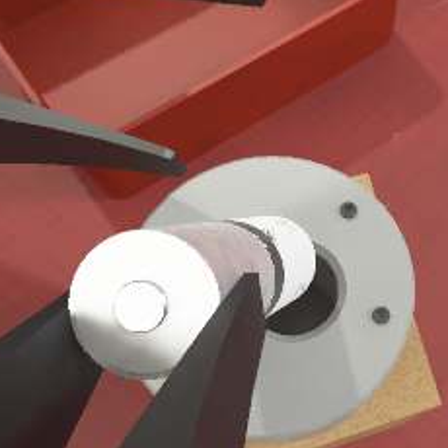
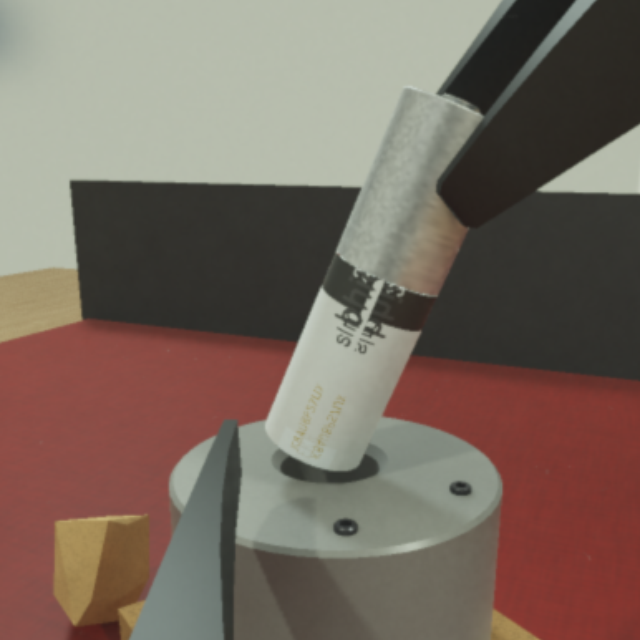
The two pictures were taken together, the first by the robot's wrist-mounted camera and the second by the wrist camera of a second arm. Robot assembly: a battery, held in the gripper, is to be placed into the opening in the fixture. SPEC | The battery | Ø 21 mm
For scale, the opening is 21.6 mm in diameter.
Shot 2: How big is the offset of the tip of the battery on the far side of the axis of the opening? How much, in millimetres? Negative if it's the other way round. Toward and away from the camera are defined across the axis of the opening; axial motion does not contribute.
-6

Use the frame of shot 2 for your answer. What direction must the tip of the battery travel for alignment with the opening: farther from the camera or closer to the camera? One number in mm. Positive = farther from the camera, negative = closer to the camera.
6

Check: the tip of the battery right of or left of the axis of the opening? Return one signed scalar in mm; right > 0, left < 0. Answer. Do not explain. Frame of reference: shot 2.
-4

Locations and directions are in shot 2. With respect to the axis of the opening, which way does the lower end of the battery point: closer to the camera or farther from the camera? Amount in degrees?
Farther, 4°

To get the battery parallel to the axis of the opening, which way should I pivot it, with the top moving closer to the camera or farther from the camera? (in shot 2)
Farther
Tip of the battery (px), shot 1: (270, 261)
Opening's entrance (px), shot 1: (292, 289)
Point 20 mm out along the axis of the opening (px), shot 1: (288, 268)
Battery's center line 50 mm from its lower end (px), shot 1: (194, 287)
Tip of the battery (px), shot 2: (312, 443)
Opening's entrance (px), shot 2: (329, 458)
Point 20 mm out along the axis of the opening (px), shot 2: (330, 369)
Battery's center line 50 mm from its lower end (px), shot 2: (412, 215)
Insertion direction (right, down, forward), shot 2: [-0.01, 0.96, 0.27]
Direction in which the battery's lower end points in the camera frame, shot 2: [-0.38, 0.87, 0.30]
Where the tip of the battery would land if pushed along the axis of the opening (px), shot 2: (312, 470)
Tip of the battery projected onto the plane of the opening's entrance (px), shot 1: (272, 267)
